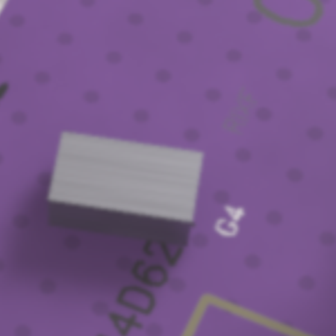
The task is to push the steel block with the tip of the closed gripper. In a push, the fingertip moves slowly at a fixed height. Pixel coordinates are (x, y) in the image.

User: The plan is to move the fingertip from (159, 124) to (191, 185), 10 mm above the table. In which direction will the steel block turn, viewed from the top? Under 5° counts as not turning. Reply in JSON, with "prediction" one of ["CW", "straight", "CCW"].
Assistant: {"prediction": "CW"}
